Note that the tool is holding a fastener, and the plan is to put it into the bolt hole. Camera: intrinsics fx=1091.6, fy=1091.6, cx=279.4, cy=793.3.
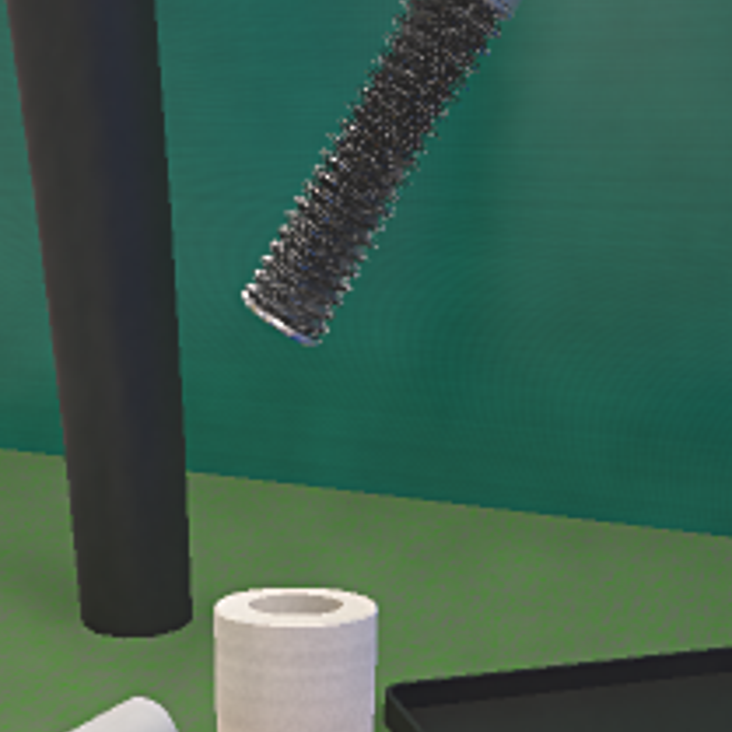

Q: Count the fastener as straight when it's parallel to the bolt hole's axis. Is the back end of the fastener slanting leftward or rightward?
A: It slants rightward.
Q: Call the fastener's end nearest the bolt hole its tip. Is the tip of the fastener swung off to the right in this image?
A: No.
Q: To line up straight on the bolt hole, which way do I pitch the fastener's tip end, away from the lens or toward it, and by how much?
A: Toward the lens, 12°
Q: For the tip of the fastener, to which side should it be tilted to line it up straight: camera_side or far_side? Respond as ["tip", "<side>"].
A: ["tip", "camera_side"]
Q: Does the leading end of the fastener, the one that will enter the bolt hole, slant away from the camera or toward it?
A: away
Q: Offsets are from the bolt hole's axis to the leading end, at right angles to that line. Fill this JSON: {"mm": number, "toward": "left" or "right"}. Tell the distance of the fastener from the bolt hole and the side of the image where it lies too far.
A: {"mm": 2, "toward": "left"}
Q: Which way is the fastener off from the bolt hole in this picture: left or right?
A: left
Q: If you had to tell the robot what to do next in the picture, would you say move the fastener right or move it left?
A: I'd say move it right.
